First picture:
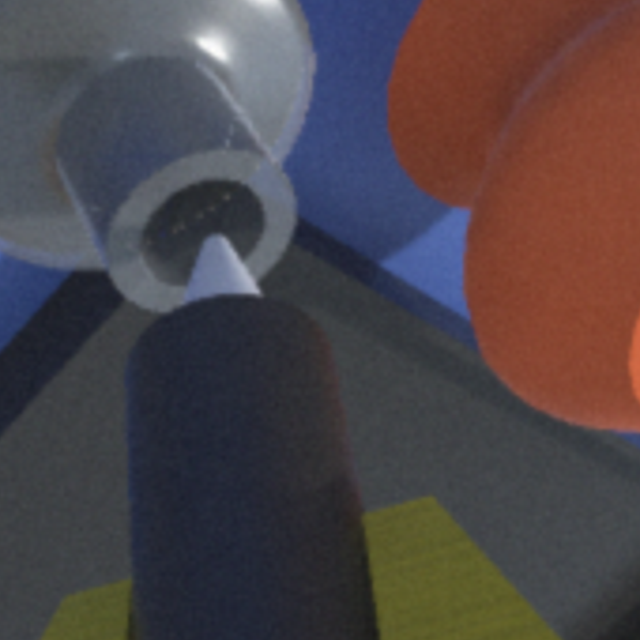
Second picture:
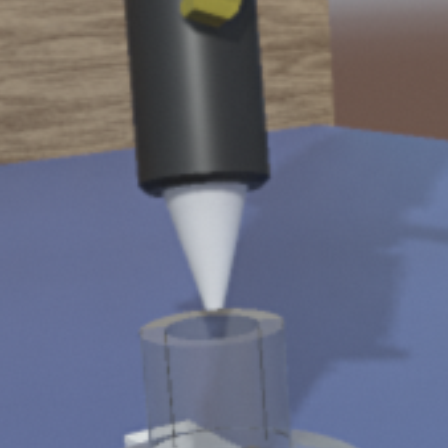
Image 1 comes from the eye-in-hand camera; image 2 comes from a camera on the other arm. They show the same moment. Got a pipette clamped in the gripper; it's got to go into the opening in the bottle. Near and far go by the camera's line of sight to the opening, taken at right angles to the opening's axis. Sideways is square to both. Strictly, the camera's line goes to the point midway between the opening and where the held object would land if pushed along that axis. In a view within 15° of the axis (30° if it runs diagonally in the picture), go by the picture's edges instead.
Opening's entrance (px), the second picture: (212, 326)
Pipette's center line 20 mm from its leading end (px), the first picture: (233, 403)
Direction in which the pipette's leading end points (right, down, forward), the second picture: [0.08, 1.00, -0.04]
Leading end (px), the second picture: (214, 309)
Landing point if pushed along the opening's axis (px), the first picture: (206, 229)
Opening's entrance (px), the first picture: (203, 233)
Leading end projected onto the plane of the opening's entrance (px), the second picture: (215, 327)
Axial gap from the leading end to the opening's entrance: 2.3 mm
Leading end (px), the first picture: (215, 244)
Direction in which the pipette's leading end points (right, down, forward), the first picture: [-0.12, -0.60, 0.79]

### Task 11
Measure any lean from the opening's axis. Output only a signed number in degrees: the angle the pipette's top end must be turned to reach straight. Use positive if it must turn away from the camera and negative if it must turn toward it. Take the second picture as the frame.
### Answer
-17
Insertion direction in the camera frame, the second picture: [0.06, 0.97, 0.25]
